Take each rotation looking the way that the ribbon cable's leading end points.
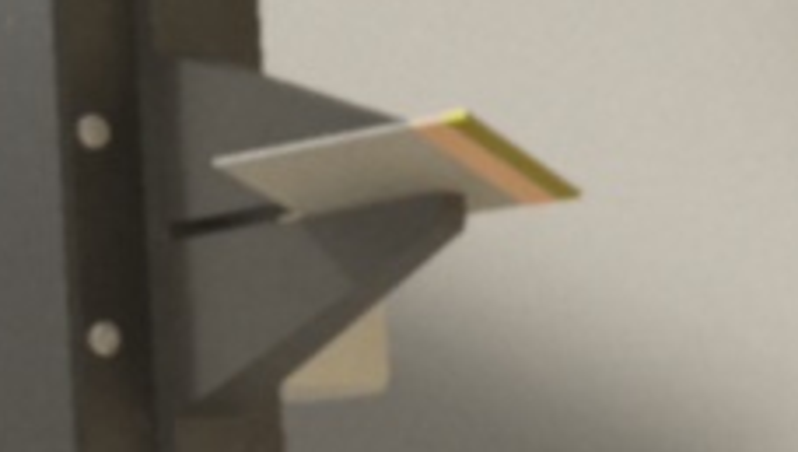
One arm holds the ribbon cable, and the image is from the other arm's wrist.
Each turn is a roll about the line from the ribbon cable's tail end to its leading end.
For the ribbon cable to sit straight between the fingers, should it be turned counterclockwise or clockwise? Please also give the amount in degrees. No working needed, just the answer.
20° clockwise
